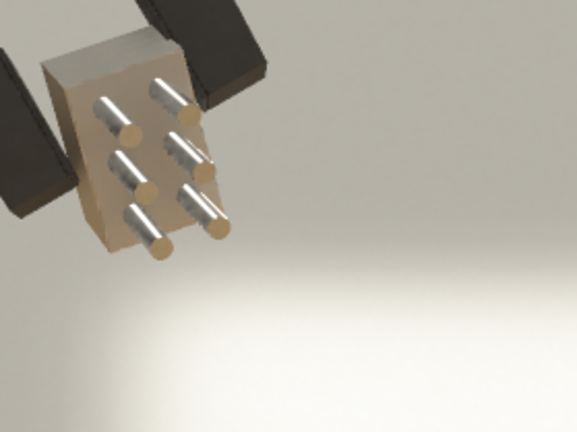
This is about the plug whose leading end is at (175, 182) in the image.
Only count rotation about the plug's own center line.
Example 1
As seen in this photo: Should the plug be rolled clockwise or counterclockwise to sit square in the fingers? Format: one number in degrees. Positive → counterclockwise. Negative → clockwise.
13.7
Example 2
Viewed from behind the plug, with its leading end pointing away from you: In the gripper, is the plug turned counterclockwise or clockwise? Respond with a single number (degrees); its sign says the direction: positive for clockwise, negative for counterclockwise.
-13.7
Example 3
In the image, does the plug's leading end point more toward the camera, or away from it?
toward
